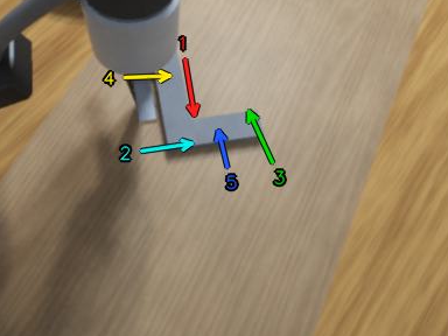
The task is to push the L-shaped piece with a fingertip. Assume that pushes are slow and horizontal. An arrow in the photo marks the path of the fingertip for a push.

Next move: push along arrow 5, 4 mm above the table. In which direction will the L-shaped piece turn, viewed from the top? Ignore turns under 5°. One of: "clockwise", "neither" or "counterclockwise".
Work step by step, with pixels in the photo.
The push goes from (227, 167) to (218, 131).
In the photo, it goes mostly up.
The center of mass is at (192, 110).
The push's line passes right of the center of mass.
Pushing up, right of the center of mass, turns it counterclockwise.
Answer: counterclockwise
